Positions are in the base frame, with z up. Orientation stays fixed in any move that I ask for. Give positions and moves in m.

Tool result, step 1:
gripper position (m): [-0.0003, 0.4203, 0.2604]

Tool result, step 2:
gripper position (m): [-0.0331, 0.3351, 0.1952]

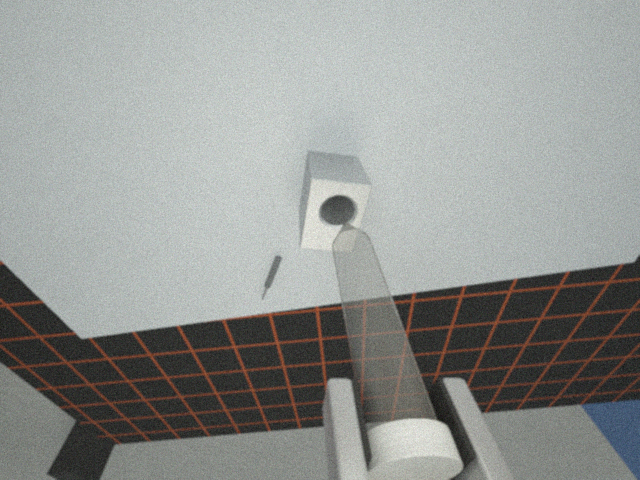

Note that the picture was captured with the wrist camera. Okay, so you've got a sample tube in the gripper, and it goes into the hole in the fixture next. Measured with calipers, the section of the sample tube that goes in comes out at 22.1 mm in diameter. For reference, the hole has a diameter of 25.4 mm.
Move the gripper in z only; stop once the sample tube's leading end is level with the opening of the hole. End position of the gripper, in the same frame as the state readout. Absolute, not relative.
[-0.0331, 0.3351, 0.1594]

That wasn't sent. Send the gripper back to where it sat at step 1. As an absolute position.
[-0.0003, 0.4203, 0.2604]

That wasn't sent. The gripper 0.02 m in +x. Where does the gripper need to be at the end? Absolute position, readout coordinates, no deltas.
[-0.0131, 0.3351, 0.1952]
